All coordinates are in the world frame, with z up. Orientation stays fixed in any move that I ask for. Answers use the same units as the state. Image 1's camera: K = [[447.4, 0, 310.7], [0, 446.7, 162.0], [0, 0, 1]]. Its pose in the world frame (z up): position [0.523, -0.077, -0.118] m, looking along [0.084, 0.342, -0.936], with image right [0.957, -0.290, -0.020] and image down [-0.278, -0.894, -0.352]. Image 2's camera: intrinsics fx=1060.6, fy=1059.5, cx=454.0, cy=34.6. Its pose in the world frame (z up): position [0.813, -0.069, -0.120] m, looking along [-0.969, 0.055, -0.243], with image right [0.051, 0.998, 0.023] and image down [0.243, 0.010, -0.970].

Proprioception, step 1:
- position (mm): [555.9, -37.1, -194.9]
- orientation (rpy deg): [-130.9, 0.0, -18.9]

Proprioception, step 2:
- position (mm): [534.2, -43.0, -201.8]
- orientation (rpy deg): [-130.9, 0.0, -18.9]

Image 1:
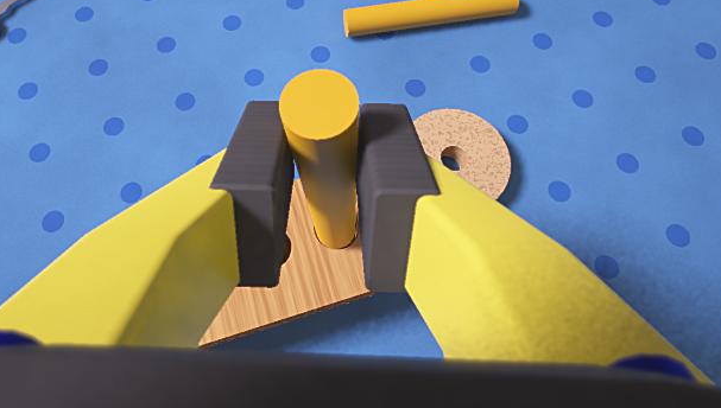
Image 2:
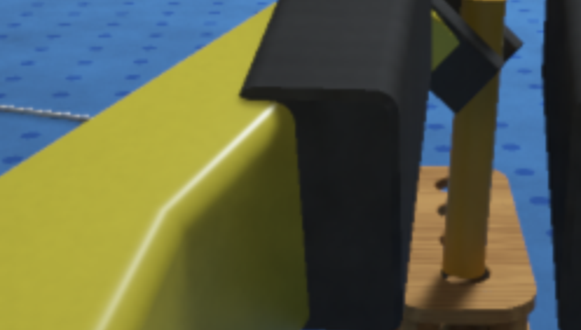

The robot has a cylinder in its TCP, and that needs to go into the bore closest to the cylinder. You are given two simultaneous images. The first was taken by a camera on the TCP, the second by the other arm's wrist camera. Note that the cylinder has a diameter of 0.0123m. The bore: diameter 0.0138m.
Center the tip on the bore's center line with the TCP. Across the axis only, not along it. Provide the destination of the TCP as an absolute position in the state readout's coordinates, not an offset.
[534.8, -42.1, -201.8]
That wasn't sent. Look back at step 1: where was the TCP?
[555.9, -37.1, -194.9]
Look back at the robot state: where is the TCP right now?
[534.2, -43.0, -201.8]
